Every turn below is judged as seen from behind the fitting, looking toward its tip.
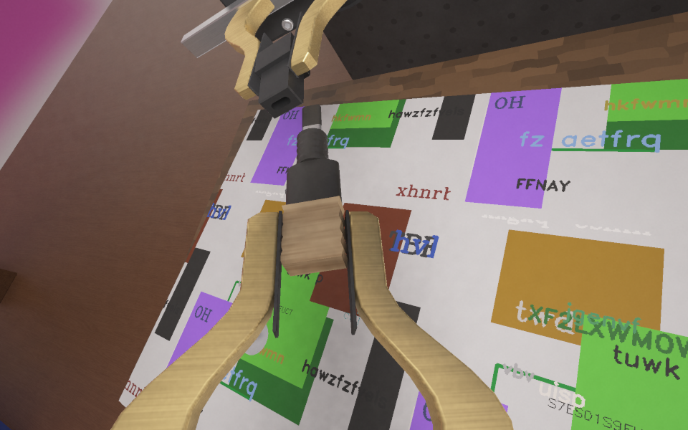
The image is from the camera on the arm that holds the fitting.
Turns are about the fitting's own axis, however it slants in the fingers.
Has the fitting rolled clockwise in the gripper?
No

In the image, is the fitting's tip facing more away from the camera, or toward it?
Away
